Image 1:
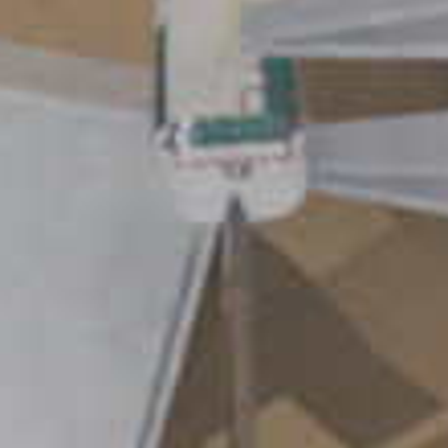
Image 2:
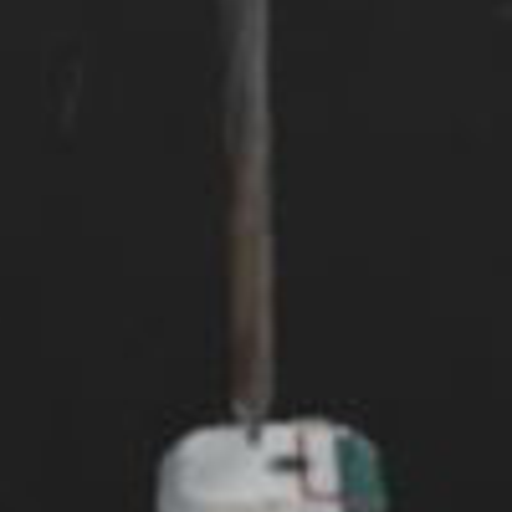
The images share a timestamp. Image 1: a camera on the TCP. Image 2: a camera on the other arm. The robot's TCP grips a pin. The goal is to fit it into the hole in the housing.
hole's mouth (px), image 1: (237, 169)
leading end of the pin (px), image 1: (234, 191)
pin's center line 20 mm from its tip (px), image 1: (238, 313)
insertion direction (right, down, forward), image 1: [0.00, -0.72, 0.69]
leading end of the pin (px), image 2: (254, 448)
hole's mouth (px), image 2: (287, 464)
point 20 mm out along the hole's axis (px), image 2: (271, 191)
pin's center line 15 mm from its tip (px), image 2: (249, 245)
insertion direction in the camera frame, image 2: [0.07, 0.94, 0.33]
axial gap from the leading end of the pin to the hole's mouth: 1.2 mm
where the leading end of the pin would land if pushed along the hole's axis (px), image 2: (255, 464)
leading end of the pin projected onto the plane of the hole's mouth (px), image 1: (234, 184)
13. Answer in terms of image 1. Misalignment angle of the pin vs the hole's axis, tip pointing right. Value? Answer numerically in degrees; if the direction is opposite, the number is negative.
0
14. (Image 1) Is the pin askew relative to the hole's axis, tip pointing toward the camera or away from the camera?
away
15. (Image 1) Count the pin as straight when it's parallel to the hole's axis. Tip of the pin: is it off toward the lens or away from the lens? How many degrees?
Away from the lens, 2°
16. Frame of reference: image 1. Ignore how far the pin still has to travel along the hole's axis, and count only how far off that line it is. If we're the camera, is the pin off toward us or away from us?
away from us
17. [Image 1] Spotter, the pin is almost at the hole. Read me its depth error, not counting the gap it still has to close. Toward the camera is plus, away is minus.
-2.3 mm
